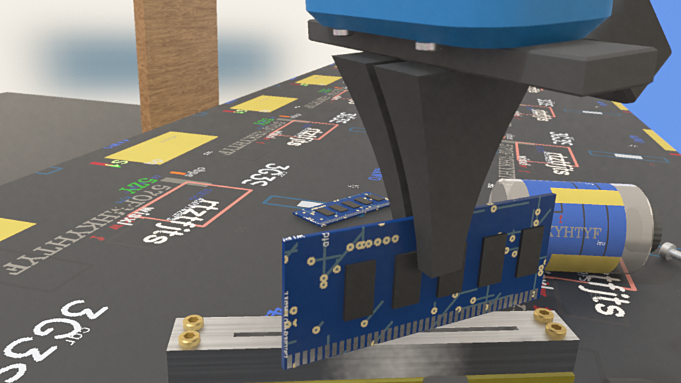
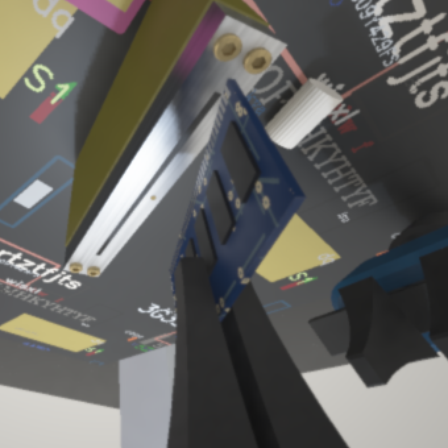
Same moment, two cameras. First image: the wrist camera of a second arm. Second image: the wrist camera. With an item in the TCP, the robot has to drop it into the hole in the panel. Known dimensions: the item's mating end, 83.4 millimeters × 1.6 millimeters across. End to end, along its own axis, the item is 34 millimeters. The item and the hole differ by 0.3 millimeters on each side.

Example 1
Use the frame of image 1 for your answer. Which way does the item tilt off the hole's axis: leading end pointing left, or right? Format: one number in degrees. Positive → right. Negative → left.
0
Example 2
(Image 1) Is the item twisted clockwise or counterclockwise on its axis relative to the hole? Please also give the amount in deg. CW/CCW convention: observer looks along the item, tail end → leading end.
Counterclockwise, 22°
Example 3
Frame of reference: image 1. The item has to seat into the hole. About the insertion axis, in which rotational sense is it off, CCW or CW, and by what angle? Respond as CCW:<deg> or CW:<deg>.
CCW:22
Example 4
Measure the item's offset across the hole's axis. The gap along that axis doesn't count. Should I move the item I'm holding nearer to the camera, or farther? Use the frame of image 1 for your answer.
I should move it farther.
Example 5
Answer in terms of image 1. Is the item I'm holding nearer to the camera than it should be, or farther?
It's nearer than it should be.
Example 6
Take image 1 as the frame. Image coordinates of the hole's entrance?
(379, 331)
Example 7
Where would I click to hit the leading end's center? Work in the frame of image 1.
(425, 329)
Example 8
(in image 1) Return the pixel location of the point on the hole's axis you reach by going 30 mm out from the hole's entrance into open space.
(386, 236)
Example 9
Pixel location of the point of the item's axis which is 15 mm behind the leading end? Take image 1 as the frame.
(430, 279)
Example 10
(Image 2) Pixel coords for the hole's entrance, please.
(142, 194)
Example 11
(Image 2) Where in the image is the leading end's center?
(192, 201)
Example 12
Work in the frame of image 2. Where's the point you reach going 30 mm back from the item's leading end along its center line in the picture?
(216, 301)
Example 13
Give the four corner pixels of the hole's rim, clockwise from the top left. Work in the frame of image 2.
(211, 95), (218, 98), (101, 254), (96, 253)
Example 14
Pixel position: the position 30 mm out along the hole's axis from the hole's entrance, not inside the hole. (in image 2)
(152, 280)
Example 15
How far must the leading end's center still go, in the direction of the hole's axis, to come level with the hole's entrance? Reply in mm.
7.5 mm
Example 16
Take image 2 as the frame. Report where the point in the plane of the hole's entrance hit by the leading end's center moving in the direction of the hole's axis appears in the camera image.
(187, 184)
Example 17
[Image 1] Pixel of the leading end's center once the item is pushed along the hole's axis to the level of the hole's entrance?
(423, 352)
